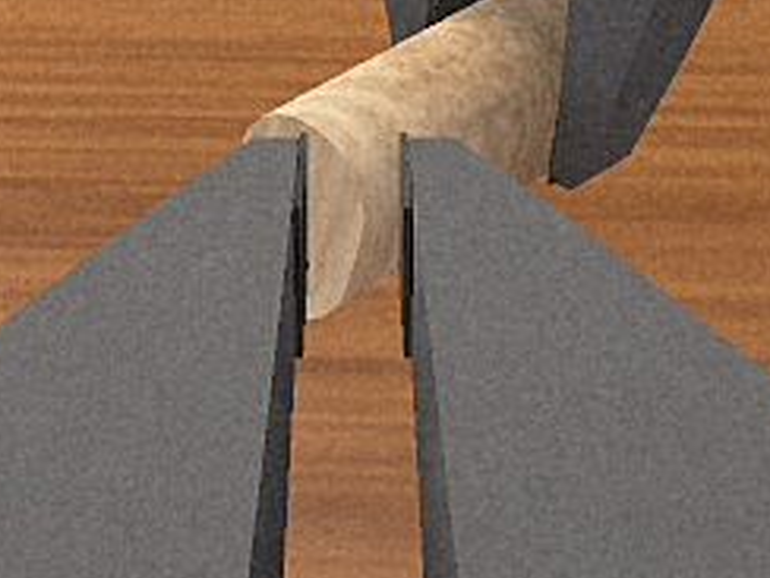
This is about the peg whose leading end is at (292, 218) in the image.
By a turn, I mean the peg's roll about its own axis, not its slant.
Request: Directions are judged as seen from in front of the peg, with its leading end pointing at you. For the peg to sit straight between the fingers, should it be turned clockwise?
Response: no
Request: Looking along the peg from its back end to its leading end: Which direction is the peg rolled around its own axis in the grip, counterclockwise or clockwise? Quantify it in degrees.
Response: 12° counterclockwise
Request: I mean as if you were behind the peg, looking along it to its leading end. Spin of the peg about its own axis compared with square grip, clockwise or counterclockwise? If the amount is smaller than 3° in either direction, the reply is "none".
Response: counterclockwise
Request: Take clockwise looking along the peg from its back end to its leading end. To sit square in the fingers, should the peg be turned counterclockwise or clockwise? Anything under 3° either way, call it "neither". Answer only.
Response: clockwise
